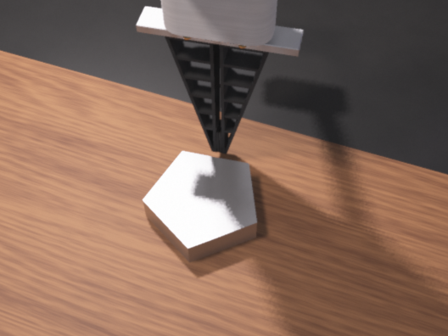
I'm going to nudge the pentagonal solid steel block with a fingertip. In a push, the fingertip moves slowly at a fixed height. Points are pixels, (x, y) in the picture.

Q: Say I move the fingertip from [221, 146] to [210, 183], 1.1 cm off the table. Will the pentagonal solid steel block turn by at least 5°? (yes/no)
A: no
